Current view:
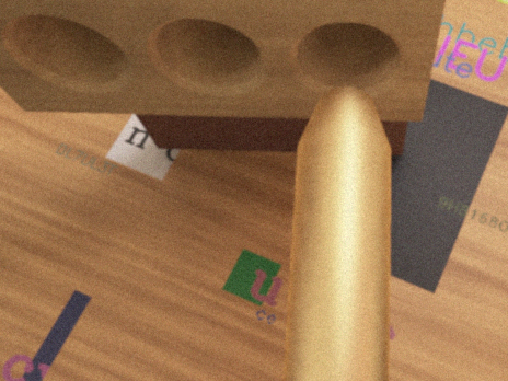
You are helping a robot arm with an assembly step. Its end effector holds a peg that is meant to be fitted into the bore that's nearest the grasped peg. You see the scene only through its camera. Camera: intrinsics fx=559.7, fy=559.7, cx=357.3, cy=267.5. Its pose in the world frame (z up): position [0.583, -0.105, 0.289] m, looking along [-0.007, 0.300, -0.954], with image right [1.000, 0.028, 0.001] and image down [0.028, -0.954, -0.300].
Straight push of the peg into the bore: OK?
Yes. It's lined up and straight, so guide it straight in.
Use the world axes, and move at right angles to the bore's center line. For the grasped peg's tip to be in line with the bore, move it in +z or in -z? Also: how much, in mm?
-z, 1 mm
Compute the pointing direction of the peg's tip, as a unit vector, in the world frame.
[0.00, 1.00, 0.00]
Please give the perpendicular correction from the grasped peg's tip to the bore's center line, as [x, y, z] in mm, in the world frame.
[0.2, 0.0, -0.9]
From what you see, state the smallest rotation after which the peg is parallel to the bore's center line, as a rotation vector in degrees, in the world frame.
[0, 0, 0]
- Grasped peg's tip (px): [346, 102]
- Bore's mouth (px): [348, 64]
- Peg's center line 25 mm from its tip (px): [343, 189]
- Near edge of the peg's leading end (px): [346, 86]
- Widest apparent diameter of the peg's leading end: 53 px
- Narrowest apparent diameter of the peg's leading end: 30 px
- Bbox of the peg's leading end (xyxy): [319, 86, 372, 117]
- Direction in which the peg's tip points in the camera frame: [0.02, -0.95, 0.30]
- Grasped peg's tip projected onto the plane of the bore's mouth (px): [347, 62]
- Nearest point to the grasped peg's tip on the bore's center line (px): [346, 104]
